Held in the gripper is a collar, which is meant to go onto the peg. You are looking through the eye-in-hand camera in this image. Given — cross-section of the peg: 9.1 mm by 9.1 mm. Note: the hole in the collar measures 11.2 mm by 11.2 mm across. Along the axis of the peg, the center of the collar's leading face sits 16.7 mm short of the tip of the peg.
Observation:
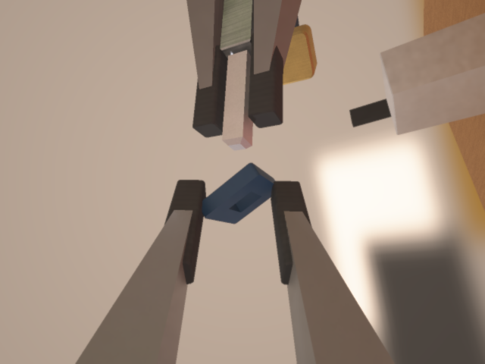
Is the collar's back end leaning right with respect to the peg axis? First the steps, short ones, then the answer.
Leading end at (238, 190)
10 mm back along its center line: (250, 210)
If it were straight, that would be at (237, 215)
The difference has a component of 13.3 px right
At about 2.55 px/mm, that's 13.3 / 2.55 = 5.2 mm
Its back end leans asin(5.2 / 10) = 31° that way, so its leading end points left
So: yes
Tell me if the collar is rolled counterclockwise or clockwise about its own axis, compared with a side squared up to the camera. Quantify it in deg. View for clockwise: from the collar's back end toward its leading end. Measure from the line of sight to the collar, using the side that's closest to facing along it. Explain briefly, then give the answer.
Across its leading end, its midline runs from (214, 209) to (263, 170)
Square to the camera, that would run from (210, 207) to (265, 173)
So it's rolled about 15° counterclockwise
So: 15 degrees counterclockwise
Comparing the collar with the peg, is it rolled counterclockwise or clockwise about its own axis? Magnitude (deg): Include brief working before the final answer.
Across its leading end, its midline runs from (214, 209) to (263, 170)
Matched to the peg, that would run from (214, 209) to (263, 170)
So it's rolled about 0°
So: 0 degrees
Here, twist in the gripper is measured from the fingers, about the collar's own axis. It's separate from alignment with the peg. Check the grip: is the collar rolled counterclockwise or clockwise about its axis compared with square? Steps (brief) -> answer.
Across its leading end, its midline runs from (214, 209) to (263, 170)
Square in the fingers, that would run from (209, 204) to (265, 177)
So it's rolled about 30° counterclockwise
So: counterclockwise
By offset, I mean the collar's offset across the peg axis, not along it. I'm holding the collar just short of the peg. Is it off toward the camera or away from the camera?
It's off away from the camera.
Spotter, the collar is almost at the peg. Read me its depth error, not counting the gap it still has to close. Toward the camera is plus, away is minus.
-4.9 mm
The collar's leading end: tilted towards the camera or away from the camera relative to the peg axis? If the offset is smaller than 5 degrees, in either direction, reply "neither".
away
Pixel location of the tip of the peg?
(237, 147)
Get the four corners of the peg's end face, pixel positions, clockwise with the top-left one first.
(228, 145), (240, 143), (245, 148), (234, 150)
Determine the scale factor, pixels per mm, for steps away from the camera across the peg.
1.0
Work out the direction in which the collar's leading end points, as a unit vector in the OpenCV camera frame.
[-0.49, -0.76, 0.42]
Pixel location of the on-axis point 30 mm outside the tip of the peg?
(232, 221)
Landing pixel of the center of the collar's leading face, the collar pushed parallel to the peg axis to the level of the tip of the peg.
(240, 152)
